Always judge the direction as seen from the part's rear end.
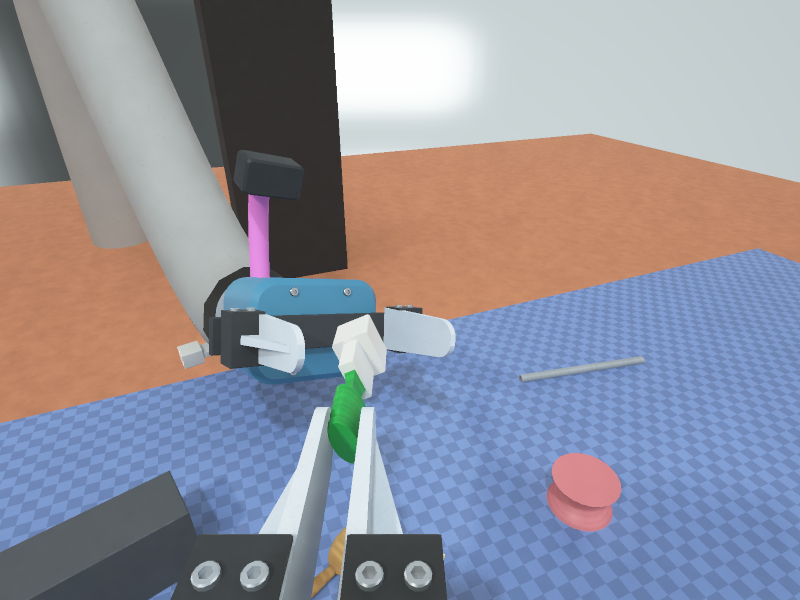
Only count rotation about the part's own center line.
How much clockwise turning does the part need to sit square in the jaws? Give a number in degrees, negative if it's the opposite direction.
24
